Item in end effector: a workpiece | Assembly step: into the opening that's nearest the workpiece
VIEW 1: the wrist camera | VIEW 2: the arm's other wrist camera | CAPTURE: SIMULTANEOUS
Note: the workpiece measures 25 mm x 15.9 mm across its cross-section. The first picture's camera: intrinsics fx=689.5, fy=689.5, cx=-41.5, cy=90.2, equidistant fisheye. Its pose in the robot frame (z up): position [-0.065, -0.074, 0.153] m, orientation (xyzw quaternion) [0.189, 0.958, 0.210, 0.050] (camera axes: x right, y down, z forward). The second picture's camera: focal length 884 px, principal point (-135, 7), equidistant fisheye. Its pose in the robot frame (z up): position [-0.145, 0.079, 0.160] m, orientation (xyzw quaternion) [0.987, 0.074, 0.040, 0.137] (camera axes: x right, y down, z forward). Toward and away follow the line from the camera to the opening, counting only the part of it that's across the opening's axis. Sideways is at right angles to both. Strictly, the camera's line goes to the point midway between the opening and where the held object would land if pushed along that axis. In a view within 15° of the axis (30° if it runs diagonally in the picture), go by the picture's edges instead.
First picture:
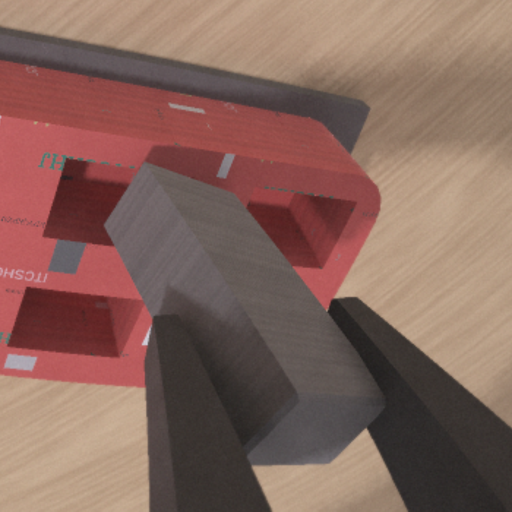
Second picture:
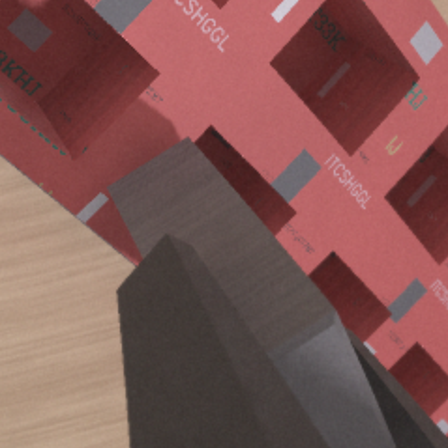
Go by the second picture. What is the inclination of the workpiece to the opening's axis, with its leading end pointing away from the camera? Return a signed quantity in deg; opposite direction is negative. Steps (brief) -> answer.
Leading end at (178, 216)
30 mm back along its center line: (232, 299)
If it were straight, that would be at (252, 315)
The difference has a component of 22.8 px toward the camera
At about 4.75 px/mm, that's 22.8 / 4.75 = 4.8 mm
Its back end leans asin(4.8 / 30) = 9° that way, so its leading end points away from the camera
Answer: 9
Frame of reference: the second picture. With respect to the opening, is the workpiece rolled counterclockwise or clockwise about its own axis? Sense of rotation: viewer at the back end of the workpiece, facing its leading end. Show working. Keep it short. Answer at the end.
Across its leading end, its midline runs from (143, 237) to (213, 194)
Matched to the opening, that would run from (149, 244) to (208, 187)
So it's rolled about 15° clockwise
Answer: Clockwise
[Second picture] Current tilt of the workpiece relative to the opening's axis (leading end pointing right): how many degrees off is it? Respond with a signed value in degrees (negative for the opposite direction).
1
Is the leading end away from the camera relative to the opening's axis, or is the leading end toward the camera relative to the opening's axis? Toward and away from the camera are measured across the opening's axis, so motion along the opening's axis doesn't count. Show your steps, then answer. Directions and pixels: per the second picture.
The second picture: leading end at (178, 216), opening at (217, 211)
The first picture: leading end at (169, 206), opening at (119, 208)
Let g be the gap along the axis, d the offset away from the second picture's camera, and s the offset to the right in the second picture
s ≈ -5.9 mm
In the second picture it looks -3.7 mm out along the axis: 0.63 g + 0.77 d + 0.02 s = -3.7
In the first picture it looks 2.9 mm out along the axis: 0.6 g - 0.5 d + 0.63 s = 2.9
Solving: g = 4.3 mm, d = -8.1 mm
Answer: Toward
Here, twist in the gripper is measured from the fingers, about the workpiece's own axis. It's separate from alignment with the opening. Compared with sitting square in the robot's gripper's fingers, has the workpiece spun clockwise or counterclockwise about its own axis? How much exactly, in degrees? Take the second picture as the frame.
25° clockwise
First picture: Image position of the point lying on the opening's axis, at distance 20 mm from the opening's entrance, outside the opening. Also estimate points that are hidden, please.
(138, 268)
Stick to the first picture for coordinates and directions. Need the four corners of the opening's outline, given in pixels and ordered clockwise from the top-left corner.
(66, 157), (197, 178), (166, 253), (41, 237)
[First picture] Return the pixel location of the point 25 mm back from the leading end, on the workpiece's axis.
(221, 284)
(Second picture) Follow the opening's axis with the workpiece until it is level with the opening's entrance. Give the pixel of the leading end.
(169, 204)
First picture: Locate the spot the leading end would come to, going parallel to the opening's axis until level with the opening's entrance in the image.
(164, 195)
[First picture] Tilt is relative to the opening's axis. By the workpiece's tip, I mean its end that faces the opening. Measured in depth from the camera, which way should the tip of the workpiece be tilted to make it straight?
Away from the camera
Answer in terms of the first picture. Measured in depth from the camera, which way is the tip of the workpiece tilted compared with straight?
Toward the camera
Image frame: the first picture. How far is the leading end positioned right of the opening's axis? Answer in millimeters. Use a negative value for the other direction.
10.0
